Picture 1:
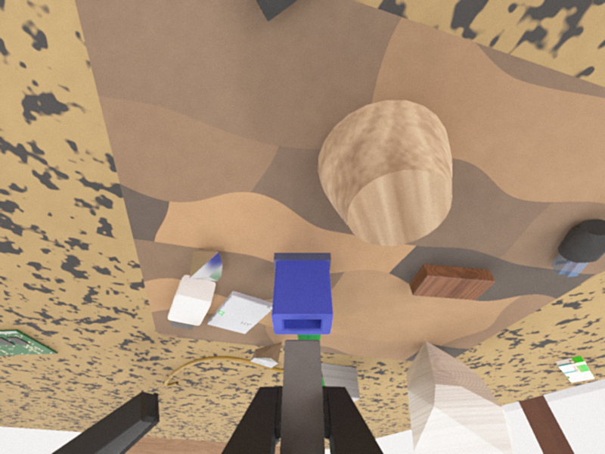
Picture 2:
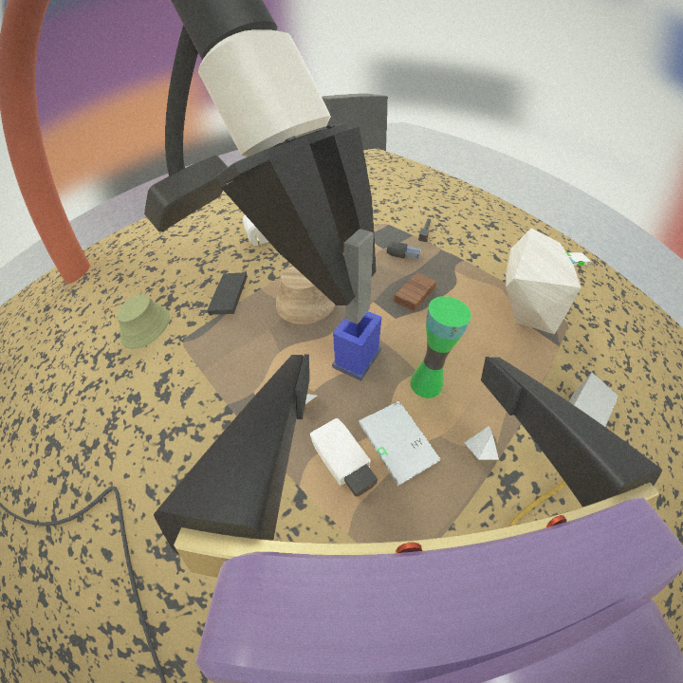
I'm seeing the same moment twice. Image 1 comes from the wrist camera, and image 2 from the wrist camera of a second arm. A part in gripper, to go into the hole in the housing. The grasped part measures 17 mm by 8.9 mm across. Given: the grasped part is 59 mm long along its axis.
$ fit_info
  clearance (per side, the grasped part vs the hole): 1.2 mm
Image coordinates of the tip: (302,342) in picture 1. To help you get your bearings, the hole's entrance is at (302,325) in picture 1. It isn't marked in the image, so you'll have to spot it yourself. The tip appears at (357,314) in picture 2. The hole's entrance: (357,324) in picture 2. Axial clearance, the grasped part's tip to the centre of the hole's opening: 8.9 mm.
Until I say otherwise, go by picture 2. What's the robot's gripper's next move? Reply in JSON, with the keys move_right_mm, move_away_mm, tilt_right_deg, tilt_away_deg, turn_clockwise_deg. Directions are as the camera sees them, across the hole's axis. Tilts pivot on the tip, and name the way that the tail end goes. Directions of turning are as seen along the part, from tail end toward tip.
{"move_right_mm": 0.2, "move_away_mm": -0.1, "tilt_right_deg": 0, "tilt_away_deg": 0, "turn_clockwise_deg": 0}
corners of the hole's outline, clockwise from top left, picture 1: (283,320), (321,320), (320,330), (284,330)
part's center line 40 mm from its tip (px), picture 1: (302,444)
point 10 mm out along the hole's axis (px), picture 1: (302,344)
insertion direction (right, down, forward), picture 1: [0.00, -0.71, 0.71]
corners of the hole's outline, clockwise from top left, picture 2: (357,312), (371,318), (358,336), (343,330)
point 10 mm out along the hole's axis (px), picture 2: (358,313)
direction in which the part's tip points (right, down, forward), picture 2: [0.02, 0.64, 0.77]
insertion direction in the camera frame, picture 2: [0.02, 0.64, 0.77]
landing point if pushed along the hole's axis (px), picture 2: (357,324)
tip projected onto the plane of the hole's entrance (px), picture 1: (302,325)
